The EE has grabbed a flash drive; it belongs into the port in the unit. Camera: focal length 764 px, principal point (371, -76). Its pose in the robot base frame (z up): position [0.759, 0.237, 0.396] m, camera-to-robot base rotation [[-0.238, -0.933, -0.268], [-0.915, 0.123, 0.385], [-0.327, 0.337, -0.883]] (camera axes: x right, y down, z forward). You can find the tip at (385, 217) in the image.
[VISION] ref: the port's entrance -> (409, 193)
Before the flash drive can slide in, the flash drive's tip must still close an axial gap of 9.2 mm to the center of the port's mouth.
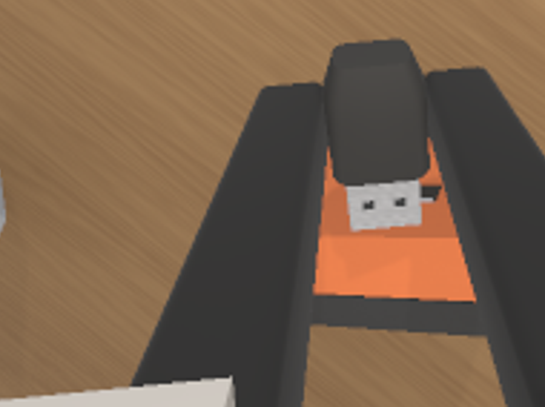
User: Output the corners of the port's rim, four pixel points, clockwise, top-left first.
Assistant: (384, 185), (442, 185), (436, 201), (376, 201)
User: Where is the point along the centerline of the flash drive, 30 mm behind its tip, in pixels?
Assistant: (373, 77)
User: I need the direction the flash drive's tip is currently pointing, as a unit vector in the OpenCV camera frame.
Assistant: [0.07, 0.89, 0.45]
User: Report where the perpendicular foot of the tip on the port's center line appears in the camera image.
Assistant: (397, 153)
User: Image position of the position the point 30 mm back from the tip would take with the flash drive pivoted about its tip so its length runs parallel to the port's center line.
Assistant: (338, 62)
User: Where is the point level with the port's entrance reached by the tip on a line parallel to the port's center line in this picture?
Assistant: (399, 262)
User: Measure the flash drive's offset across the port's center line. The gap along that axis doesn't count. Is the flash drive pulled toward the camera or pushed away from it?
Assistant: pulled
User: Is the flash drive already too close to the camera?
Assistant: Yes
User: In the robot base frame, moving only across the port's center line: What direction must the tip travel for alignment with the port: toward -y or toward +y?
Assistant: +y
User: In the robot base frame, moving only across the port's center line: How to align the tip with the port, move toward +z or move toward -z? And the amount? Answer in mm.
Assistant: -z, 18 mm
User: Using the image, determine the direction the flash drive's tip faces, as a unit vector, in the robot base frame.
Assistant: [-0.97, 0.22, -0.12]
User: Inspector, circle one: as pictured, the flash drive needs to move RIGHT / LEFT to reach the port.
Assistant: Right
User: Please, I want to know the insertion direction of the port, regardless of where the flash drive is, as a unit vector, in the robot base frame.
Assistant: [-1.00, -0.02, 0.00]
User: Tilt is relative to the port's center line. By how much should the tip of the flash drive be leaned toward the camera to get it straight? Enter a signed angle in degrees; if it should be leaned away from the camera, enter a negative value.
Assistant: 13°
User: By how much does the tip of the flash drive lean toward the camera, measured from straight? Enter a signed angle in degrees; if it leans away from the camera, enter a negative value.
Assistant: -13°
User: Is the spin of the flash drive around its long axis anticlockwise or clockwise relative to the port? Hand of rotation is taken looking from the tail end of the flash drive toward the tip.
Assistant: Anticlockwise
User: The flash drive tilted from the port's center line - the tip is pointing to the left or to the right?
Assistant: Left
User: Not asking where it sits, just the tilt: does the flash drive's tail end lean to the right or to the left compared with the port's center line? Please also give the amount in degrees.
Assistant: Right, 9°
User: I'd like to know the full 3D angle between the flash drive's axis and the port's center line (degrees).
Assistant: 16°
